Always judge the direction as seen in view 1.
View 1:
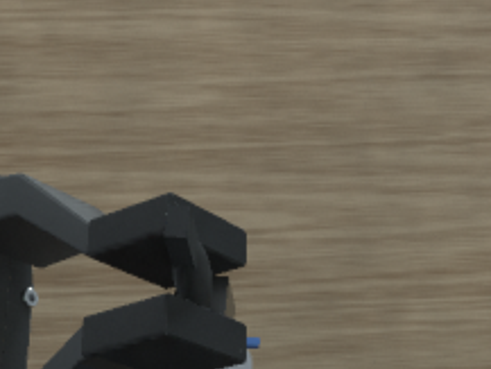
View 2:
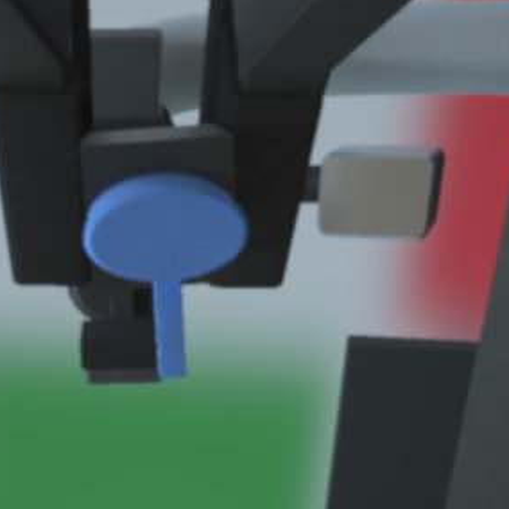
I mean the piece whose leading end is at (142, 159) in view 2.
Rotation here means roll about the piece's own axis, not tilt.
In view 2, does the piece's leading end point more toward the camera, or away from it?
Away
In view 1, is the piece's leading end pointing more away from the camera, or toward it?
Toward
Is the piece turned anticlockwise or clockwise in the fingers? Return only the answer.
Clockwise
